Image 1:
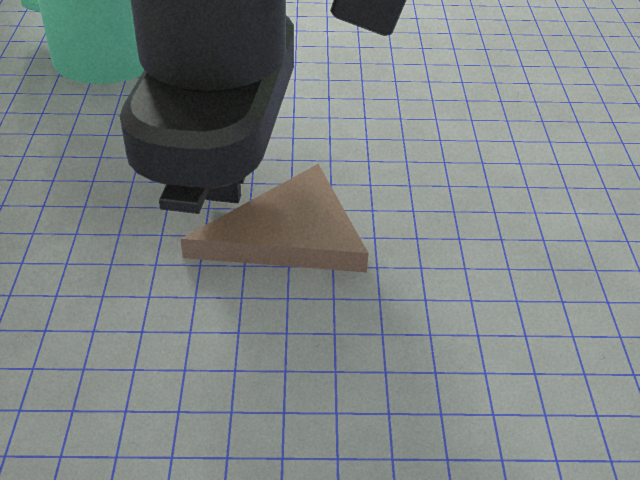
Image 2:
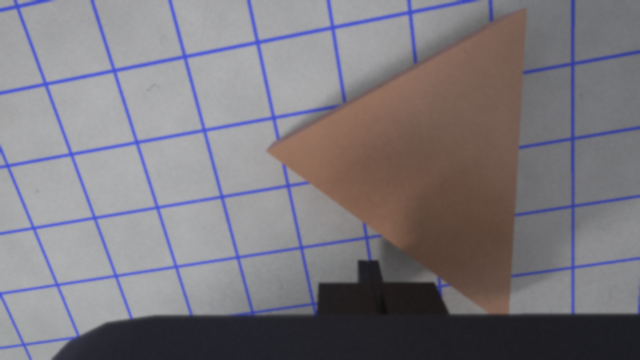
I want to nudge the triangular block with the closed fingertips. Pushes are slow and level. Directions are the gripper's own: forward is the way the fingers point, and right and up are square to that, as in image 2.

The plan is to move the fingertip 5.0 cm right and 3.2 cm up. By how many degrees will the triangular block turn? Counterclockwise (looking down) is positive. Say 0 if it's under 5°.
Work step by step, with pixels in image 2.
The push goes from (367, 283) to (545, 184).
In image 2, it goes mostly right.
The center of mass is at (427, 168).
The push's line passes below the center of mass.
Pushing right, below the center of mass, turns it counterclockwise.
Answer: 53
